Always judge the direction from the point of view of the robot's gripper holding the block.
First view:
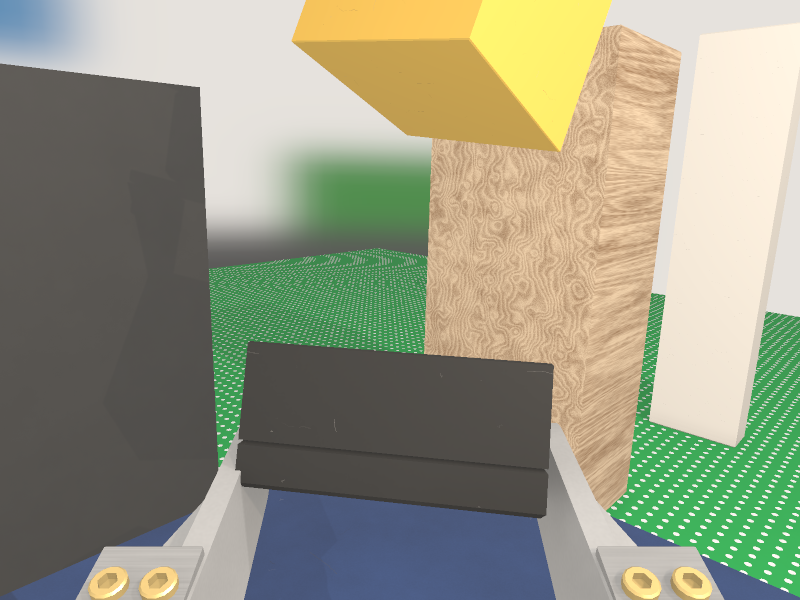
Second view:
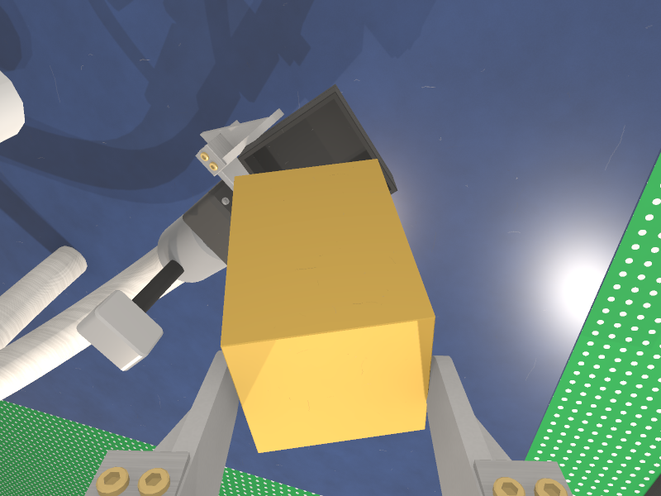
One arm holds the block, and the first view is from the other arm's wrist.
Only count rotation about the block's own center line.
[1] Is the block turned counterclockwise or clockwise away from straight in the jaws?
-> Counterclockwise

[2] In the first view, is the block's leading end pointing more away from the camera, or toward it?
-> Toward
